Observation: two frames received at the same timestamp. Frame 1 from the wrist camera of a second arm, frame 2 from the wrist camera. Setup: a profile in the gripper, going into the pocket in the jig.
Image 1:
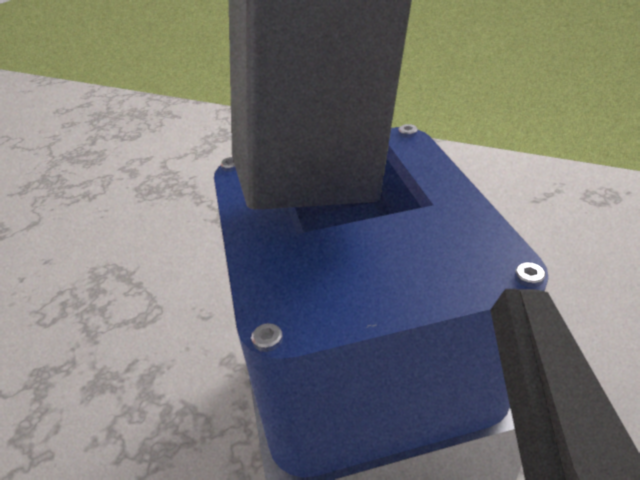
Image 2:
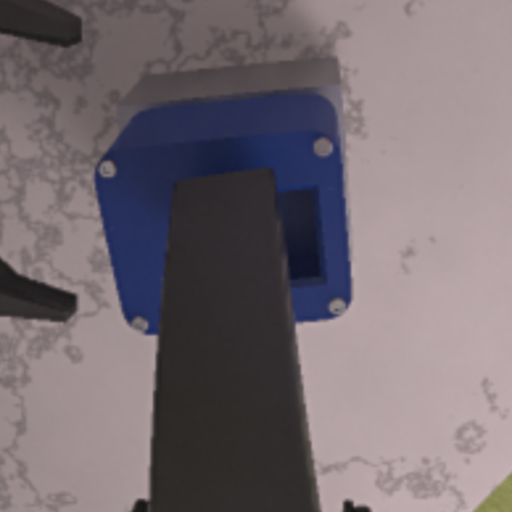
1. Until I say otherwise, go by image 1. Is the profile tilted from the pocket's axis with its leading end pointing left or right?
Left
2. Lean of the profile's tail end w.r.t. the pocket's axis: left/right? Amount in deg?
Right, 9°
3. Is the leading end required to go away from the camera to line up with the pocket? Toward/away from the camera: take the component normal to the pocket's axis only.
Yes
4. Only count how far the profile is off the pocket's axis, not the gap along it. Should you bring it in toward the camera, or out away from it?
Out away from it
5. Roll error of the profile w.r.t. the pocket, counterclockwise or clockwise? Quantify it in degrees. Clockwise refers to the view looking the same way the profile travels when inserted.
Counterclockwise, 1°
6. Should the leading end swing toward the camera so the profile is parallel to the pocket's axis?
No
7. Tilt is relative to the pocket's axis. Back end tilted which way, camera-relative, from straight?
Away from the camera.
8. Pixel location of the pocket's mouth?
(346, 182)
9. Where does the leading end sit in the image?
(301, 174)
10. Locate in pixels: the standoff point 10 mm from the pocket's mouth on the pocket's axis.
(345, 149)
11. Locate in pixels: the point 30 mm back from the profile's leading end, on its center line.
(310, 42)
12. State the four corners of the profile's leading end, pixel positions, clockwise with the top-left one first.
(230, 151), (342, 147), (383, 201), (248, 210)
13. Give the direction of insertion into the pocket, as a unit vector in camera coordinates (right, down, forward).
[0.07, 0.77, 0.63]
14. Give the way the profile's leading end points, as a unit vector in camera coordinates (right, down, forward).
[-0.08, 0.83, 0.55]
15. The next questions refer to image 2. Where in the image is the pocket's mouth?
(268, 240)
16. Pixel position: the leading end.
(230, 217)
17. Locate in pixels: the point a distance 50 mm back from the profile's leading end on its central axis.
(232, 326)
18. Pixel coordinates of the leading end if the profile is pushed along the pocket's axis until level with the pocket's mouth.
(234, 204)
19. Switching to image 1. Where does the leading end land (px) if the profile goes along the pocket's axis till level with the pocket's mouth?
(305, 211)
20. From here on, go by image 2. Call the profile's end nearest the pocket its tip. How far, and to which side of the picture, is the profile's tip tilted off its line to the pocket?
7° to the left
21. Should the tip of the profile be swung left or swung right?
It should be swung right.
